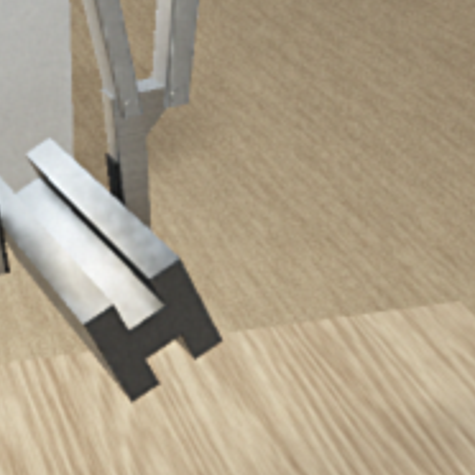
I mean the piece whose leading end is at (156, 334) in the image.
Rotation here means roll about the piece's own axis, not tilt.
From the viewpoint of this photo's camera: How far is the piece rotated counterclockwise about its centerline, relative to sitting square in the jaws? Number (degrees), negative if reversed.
21

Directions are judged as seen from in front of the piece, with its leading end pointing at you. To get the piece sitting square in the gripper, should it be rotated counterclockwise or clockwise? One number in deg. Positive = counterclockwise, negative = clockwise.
-21

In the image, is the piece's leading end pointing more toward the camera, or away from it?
Toward

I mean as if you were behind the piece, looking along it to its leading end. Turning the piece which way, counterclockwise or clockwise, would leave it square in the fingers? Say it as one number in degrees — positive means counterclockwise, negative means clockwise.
21
